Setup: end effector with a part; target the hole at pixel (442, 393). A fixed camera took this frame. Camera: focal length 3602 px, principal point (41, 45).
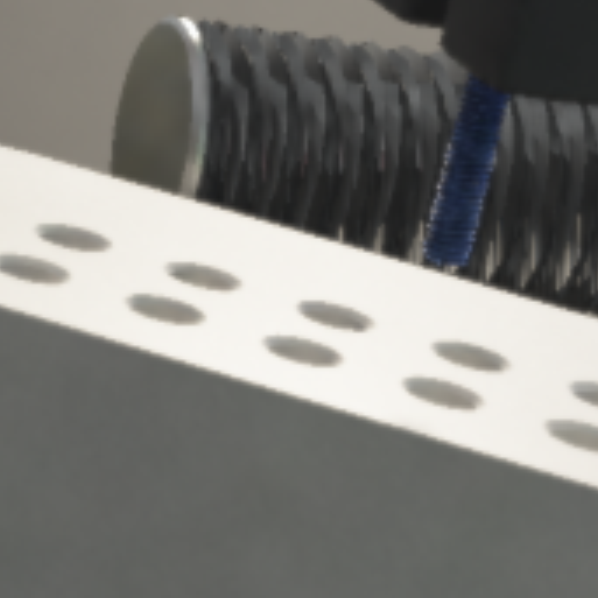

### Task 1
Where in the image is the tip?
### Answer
(444, 258)

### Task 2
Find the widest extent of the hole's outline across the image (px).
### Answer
72 px

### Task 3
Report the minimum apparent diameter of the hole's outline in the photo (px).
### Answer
22 px

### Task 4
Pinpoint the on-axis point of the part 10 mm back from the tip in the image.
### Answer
(482, 108)

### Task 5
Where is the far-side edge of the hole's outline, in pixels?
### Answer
(445, 382)

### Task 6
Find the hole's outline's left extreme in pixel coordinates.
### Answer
(407, 384)

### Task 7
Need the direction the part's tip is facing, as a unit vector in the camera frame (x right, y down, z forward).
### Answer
[-0.21, 0.94, 0.26]

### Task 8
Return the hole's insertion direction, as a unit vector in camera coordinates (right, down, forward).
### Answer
[-0.21, 0.95, 0.24]

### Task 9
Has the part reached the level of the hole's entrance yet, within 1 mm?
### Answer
No

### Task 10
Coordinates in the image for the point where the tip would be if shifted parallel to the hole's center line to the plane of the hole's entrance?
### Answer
(416, 370)

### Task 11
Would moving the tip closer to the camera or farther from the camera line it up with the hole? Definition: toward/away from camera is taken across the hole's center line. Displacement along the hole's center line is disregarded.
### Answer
Closer

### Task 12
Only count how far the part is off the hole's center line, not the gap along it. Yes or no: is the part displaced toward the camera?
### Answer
No
